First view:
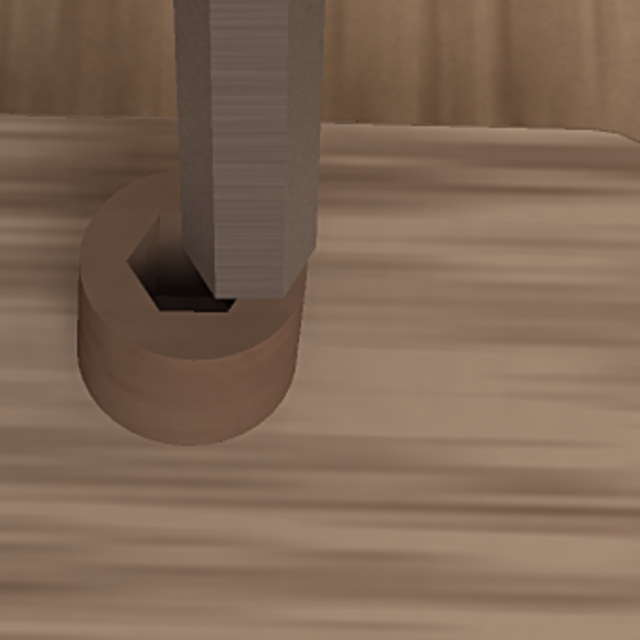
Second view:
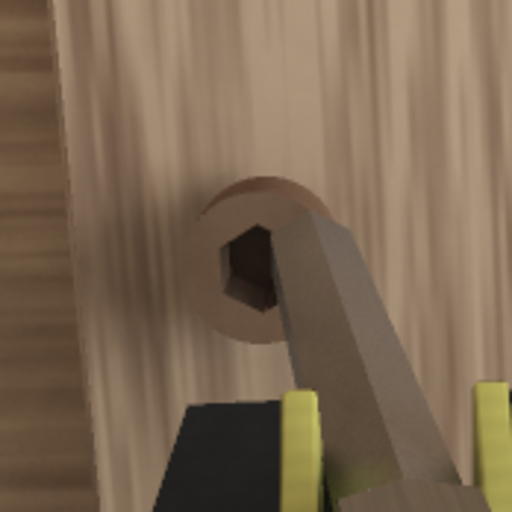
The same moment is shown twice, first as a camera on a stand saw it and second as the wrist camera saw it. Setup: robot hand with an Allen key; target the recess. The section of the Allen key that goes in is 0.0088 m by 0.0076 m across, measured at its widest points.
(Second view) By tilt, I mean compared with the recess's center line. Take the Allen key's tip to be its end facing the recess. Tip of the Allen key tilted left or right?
Left
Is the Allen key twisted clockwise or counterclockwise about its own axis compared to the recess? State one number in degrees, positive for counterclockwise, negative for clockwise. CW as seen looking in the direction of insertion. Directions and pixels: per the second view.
0
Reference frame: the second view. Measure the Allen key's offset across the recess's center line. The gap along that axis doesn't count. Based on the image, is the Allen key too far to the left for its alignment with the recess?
No
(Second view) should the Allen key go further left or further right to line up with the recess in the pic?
further left
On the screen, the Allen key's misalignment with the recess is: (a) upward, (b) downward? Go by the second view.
(a) upward
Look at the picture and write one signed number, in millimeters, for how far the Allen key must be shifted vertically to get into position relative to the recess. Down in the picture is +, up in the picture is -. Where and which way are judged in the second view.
+3.5 mm
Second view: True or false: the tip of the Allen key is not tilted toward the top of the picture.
False
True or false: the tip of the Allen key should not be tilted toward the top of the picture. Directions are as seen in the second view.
True
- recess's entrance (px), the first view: (193, 262)
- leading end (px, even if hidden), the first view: (249, 250)
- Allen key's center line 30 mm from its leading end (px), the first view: (249, 13)
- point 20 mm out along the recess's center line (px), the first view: (205, 92)
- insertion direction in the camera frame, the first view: [-0.03, 0.55, 0.83]
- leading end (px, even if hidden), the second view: (311, 253)
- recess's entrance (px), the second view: (260, 268)
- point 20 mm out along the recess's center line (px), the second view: (245, 311)
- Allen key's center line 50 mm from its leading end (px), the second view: (365, 423)
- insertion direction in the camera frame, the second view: [-0.06, -0.22, 0.97]
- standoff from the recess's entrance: 10.5 mm
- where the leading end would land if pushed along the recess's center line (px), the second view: (315, 234)
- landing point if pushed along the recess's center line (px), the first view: (241, 334)
